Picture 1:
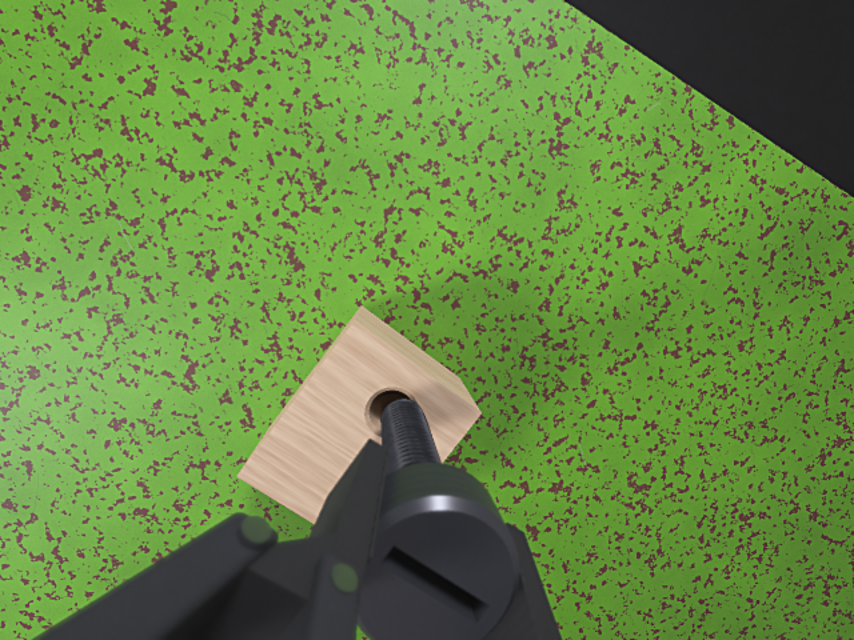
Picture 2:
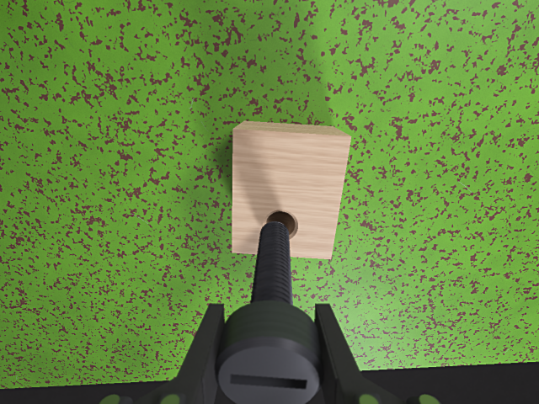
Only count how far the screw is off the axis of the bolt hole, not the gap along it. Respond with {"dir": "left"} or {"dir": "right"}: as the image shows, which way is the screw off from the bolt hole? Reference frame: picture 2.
{"dir": "left"}

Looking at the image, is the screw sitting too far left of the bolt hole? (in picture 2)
Yes

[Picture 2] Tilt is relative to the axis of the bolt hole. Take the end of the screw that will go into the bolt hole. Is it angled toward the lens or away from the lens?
Toward the lens

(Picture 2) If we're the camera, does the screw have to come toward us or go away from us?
toward us
